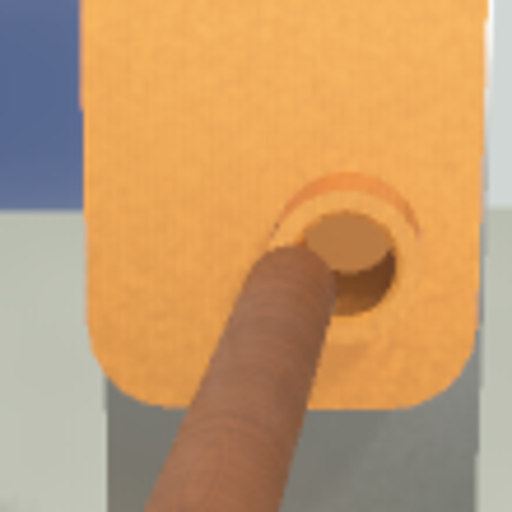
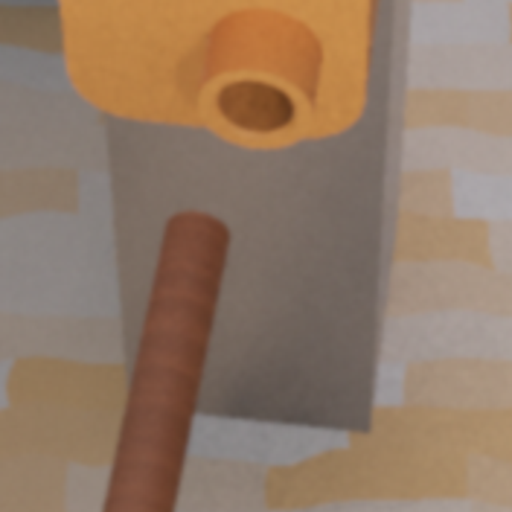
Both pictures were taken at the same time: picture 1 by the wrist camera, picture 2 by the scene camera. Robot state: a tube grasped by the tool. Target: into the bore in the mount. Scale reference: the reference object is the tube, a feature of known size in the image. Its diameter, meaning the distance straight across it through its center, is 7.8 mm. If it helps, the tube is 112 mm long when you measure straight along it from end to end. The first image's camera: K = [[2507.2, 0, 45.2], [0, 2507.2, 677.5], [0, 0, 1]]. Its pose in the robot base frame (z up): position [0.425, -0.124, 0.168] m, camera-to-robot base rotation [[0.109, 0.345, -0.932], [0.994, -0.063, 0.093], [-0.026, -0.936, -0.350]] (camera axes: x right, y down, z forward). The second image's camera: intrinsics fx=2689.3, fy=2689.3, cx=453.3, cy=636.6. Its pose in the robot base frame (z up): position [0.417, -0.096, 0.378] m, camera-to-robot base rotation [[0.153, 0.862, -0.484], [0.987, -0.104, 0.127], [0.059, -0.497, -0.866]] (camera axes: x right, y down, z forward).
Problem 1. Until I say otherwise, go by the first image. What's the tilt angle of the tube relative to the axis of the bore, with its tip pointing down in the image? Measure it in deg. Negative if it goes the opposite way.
0
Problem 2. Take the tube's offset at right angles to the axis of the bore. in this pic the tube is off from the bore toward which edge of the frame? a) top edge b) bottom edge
a
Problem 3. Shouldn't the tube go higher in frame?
No
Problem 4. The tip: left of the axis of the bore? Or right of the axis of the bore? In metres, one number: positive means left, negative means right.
0.004
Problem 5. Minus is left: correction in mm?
4 mm
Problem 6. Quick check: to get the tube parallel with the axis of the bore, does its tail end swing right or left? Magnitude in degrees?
right, 2°
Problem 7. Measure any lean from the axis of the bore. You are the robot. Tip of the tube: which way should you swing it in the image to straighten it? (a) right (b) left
b
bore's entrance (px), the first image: (344, 268)
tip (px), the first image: (290, 290)
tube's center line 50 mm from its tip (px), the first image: (236, 445)
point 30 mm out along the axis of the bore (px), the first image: (334, 340)
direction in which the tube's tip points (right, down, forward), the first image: [0.16, -0.35, 0.92]
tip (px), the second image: (198, 232)
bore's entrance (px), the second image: (255, 110)
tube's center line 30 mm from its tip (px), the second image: (153, 440)
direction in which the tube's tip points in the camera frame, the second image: [0.12, -0.86, 0.50]
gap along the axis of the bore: 0.022 m
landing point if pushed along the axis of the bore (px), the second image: (222, 93)
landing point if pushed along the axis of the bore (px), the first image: (301, 242)
